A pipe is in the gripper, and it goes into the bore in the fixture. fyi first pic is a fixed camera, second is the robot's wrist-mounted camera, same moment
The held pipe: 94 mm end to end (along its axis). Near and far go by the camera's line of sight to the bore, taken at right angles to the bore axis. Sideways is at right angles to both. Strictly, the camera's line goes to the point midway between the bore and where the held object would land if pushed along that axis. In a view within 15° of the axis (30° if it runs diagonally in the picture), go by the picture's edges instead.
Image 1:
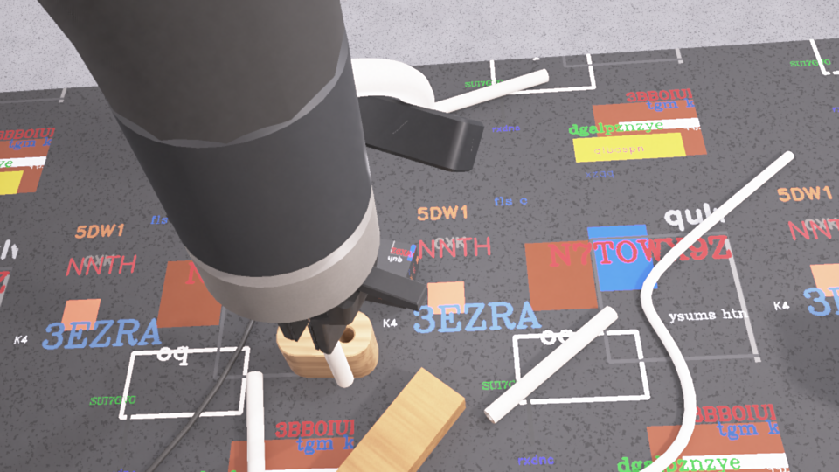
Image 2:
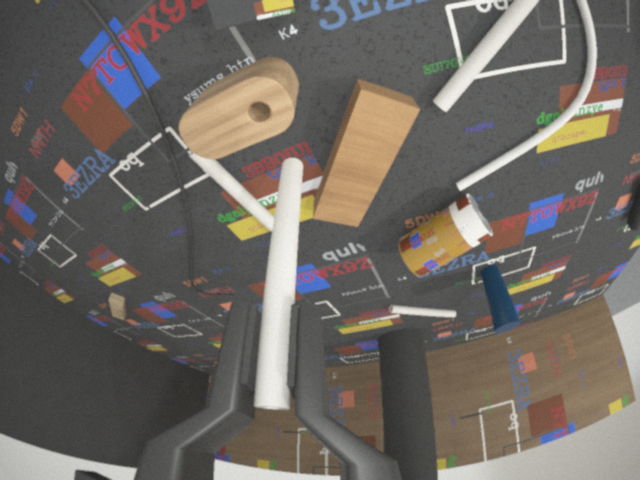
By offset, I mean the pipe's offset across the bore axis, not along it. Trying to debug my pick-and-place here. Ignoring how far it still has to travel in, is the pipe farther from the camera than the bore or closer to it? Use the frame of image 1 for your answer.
Closer
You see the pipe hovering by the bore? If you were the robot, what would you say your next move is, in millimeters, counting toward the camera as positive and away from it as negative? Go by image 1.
-25.8 mm
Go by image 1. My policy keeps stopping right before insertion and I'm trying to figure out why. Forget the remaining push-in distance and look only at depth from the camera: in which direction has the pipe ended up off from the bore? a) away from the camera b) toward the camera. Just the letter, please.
b
